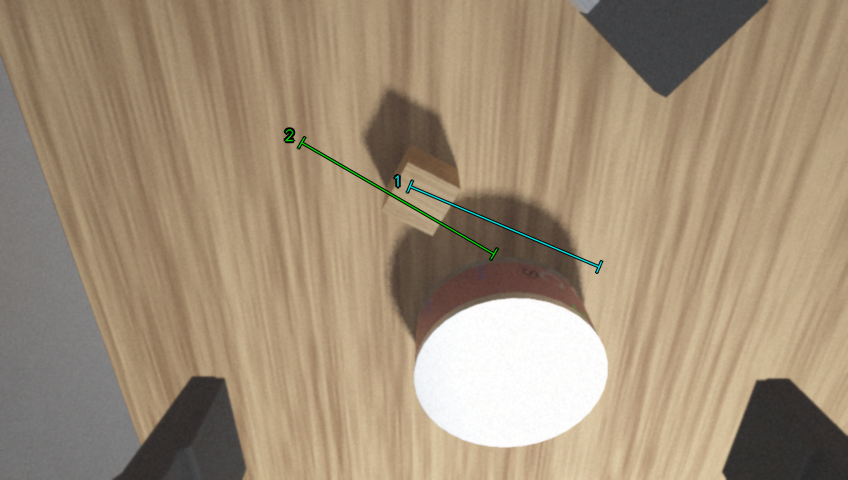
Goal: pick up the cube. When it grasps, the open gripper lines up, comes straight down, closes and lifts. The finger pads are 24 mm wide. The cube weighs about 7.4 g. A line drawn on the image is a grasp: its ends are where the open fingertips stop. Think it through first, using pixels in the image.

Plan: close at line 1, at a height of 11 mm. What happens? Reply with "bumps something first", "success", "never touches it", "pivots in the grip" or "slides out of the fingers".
Open fingertips: (409, 186) and (599, 266)
Way in: a finger hits the cube at (397, 219).
Answer: bumps something first
